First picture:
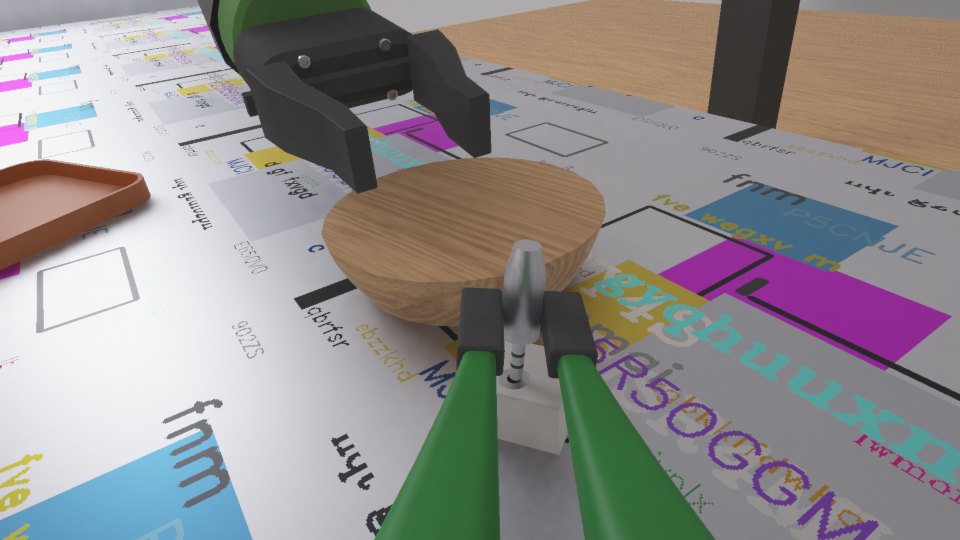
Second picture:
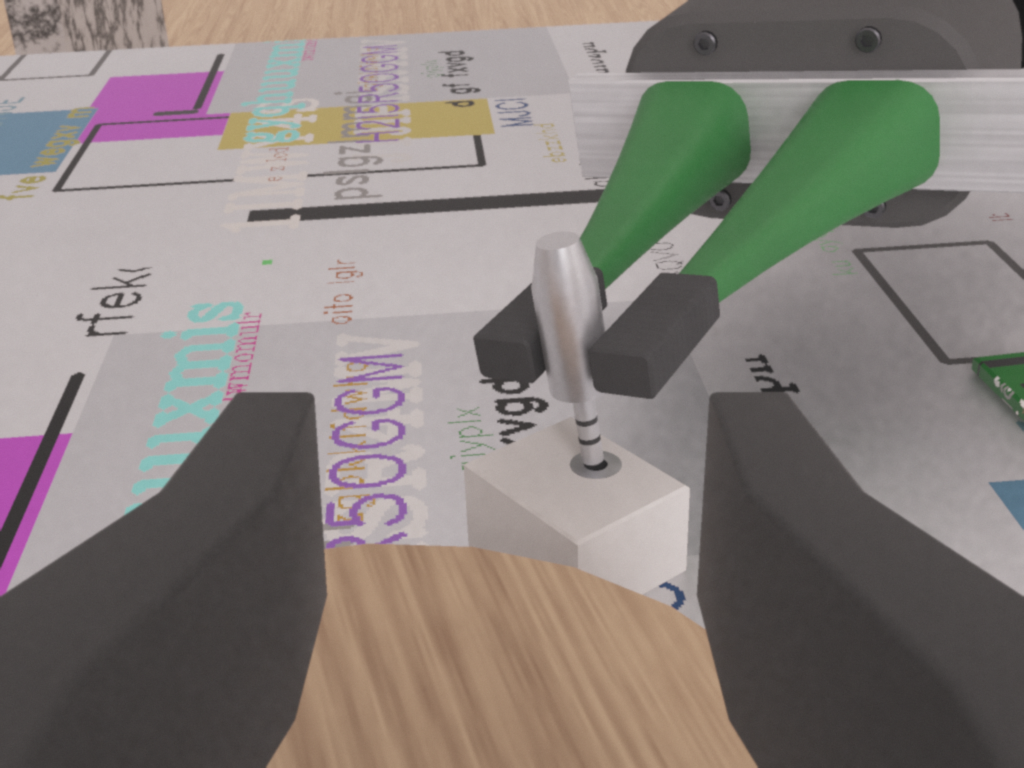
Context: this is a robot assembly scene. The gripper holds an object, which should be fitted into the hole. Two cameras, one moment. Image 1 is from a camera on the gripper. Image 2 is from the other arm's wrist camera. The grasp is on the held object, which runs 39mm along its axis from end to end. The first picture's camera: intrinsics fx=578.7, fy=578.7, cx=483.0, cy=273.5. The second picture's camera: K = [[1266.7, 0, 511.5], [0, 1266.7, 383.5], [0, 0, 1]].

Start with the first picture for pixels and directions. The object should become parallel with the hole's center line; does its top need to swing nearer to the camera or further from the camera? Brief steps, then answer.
Tip at (515, 377)
30 mm back along its center line: (524, 277)
If it were straight, that would be at (510, 282)
The difference has a component of 4.2 px further from the camera
At about 2.24 px/mm, that's 4.2 / 2.24 = 1.9 mm
Its top leans asin(1.9 / 30) = 4° that way, so its tip points nearer to the camera
Answer: Nearer
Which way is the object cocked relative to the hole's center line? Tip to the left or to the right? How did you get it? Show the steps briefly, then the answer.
Tip at (515, 377)
30 mm back along its center line: (524, 277)
If it were straight, that would be at (510, 282)
The difference has a component of 14.9 px to the right
At about 4.2 px/mm, that's 14.9 / 4.2 = 3.5 mm
Its top leans asin(3.5 / 30) = 7° that way, so its tip points to the left
Answer: Left
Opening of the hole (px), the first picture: (514, 378)
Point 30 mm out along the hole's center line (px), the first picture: (508, 282)
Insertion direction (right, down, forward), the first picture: [0.07, 0.85, 0.52]
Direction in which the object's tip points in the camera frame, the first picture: [-0.04, 0.88, 0.47]
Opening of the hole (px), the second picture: (595, 464)
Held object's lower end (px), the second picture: (593, 461)
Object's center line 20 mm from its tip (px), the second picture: (575, 352)
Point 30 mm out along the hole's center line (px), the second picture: (595, 294)
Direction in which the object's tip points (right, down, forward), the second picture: [0.17, 0.86, 0.48]
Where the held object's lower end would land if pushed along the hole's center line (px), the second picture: (593, 463)
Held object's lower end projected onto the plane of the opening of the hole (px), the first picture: (516, 378)
